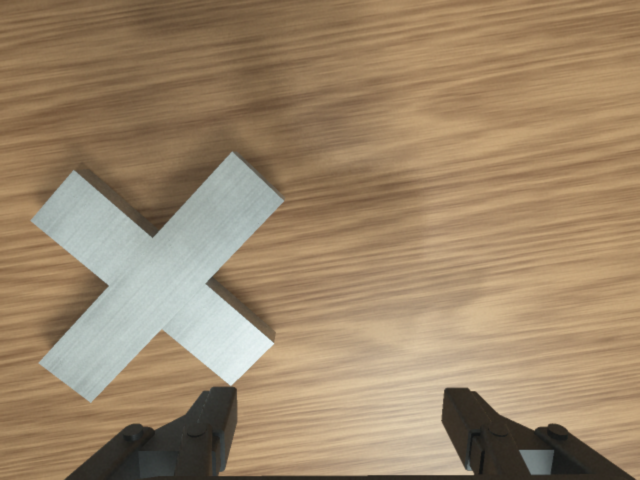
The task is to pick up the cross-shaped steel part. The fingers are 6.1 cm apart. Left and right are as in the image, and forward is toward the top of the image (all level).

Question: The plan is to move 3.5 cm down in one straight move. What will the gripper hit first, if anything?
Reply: Nothing

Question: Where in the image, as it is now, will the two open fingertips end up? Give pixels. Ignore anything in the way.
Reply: (252, 349) and (413, 350)
